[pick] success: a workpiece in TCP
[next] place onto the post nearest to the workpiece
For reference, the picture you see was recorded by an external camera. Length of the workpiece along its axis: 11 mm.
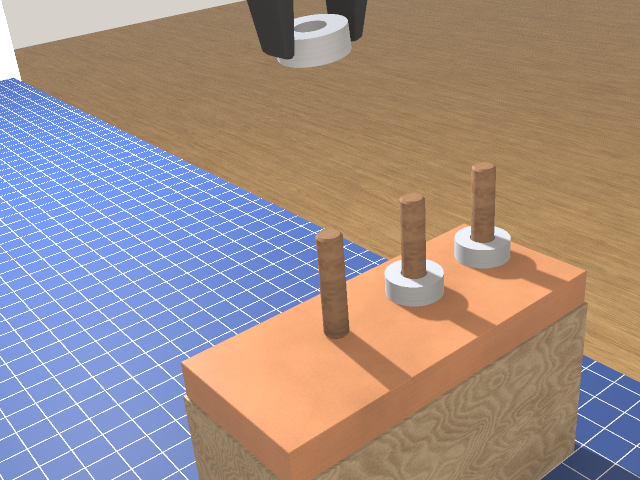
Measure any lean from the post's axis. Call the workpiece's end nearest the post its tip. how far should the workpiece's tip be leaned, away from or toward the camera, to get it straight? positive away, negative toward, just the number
-5°

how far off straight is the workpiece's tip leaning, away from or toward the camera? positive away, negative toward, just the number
+5°

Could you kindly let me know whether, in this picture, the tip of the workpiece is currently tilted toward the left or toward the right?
The tip is tilted toward the right.

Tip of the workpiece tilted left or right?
Right

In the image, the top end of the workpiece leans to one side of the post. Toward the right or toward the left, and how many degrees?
Toward the left, 4°
